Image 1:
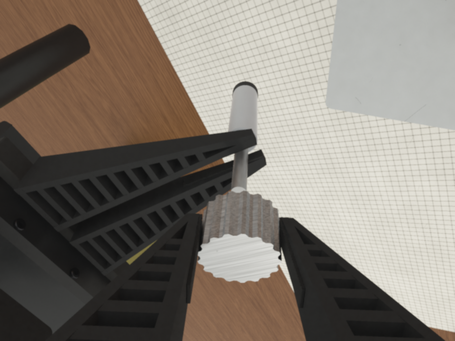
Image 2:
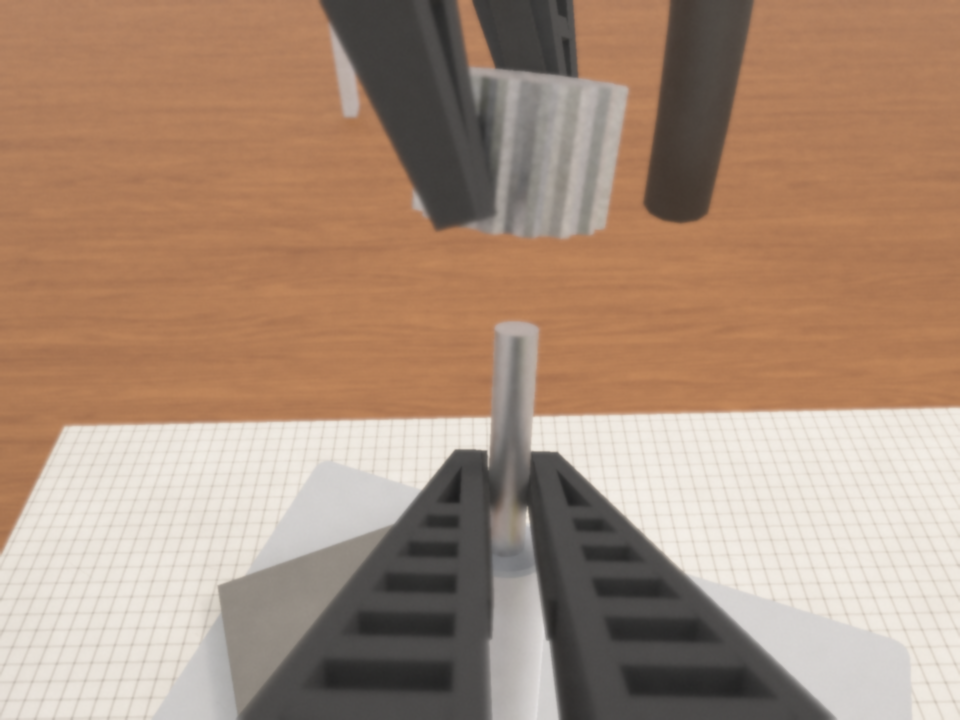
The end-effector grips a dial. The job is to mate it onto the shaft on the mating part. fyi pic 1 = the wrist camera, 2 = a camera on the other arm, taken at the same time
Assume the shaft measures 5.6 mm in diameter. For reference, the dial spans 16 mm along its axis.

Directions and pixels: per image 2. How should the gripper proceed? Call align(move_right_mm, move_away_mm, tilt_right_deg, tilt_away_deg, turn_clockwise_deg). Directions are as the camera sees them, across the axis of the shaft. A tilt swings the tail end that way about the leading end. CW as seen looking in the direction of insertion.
align(1.8, -2.2, -4, 2, 0)
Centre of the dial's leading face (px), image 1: (241, 217)
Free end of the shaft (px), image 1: (238, 192)
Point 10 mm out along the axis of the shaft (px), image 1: (237, 212)
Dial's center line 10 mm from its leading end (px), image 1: (239, 243)
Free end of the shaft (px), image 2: (516, 328)
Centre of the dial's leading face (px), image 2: (508, 212)
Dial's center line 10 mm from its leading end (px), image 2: (518, 127)
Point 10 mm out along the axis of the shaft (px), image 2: (521, 251)
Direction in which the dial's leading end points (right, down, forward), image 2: [-0.10, 0.91, 0.41]
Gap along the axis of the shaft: 14.4 mm
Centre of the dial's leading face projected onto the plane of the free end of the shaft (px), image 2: (503, 322)
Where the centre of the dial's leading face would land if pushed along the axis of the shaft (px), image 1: (242, 187)
